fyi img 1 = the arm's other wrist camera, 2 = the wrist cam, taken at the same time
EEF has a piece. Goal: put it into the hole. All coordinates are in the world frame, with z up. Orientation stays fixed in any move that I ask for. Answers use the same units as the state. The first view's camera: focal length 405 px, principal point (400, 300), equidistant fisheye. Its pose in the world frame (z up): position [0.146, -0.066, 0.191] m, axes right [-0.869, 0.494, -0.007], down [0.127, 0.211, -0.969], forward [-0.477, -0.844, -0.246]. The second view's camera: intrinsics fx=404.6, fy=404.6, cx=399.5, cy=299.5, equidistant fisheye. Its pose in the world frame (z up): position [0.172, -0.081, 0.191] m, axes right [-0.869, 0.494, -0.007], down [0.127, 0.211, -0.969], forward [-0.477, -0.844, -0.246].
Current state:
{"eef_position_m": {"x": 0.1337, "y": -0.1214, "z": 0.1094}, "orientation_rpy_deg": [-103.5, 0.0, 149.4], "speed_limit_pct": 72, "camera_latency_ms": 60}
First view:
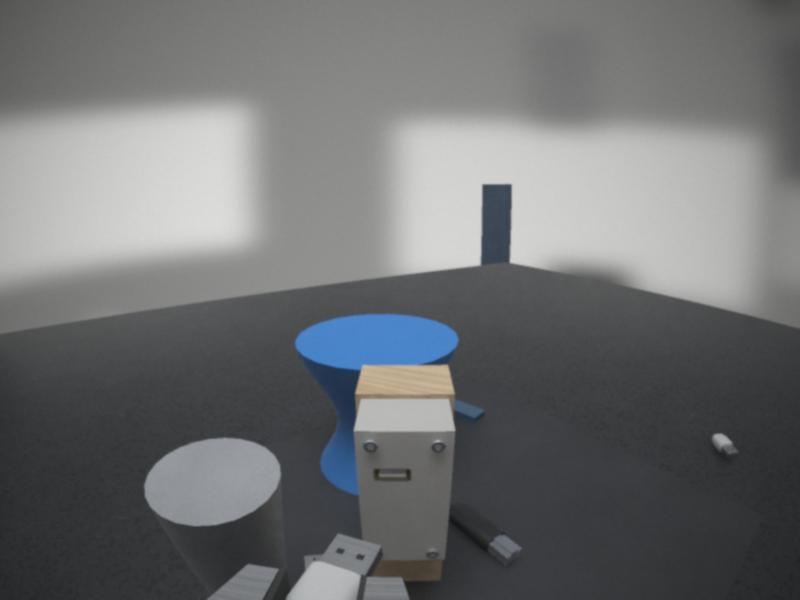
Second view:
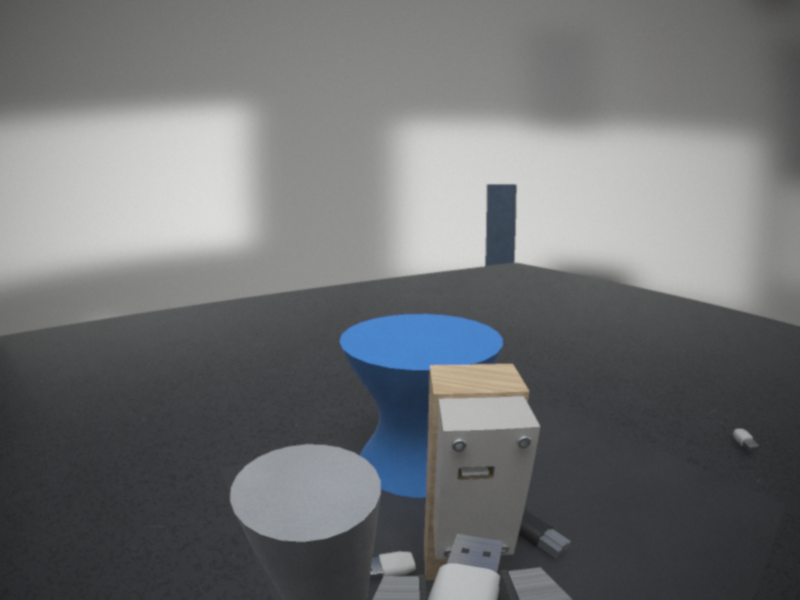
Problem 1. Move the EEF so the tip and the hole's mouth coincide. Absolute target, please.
{"x": 0.1054, "y": -0.1566, "z": 0.0973}
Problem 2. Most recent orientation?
[-103.5, 0.0, 149.4]
